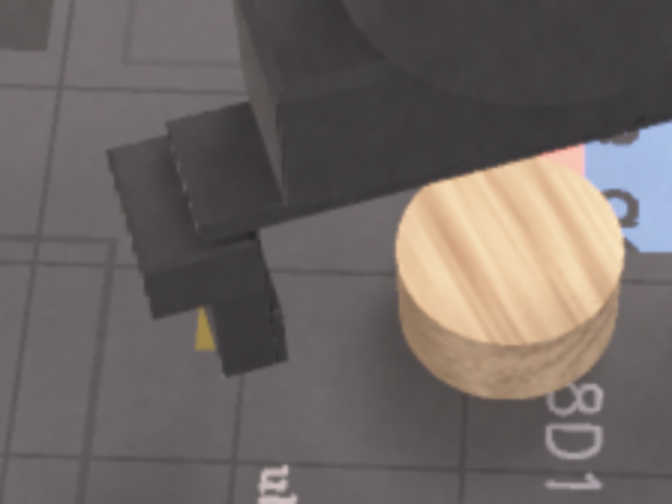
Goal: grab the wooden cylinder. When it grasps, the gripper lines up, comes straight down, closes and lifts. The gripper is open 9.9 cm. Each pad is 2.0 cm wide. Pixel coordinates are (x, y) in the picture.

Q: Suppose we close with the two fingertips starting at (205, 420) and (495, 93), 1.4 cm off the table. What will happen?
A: A finger catches its edge, and pushes it aside.
